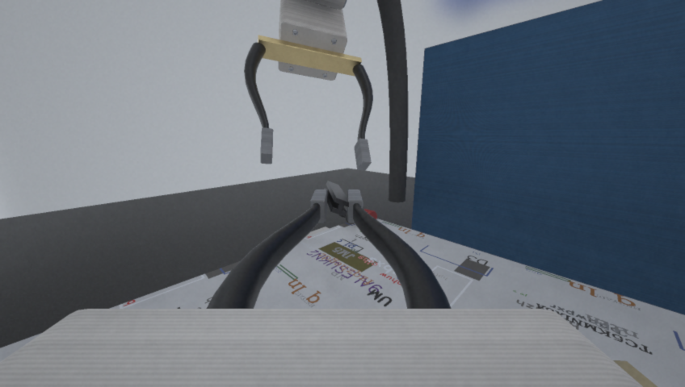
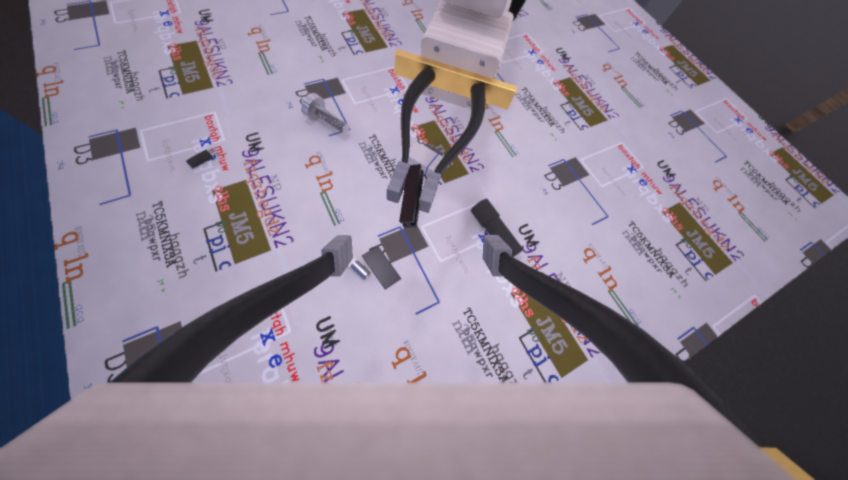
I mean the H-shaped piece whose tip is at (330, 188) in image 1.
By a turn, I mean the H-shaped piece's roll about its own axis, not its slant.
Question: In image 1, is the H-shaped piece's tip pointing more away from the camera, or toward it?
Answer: Away

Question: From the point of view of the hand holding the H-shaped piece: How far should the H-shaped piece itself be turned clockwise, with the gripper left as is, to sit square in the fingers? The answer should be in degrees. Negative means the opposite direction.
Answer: -22.5

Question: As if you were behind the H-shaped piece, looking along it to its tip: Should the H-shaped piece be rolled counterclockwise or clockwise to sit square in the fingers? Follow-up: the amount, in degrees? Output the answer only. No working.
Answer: Counterclockwise, 22.5°

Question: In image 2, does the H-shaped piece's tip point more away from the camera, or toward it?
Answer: Toward

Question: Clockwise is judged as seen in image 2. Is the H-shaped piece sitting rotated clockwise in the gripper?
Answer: No

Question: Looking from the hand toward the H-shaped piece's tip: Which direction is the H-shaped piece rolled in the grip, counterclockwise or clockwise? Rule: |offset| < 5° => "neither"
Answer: Clockwise
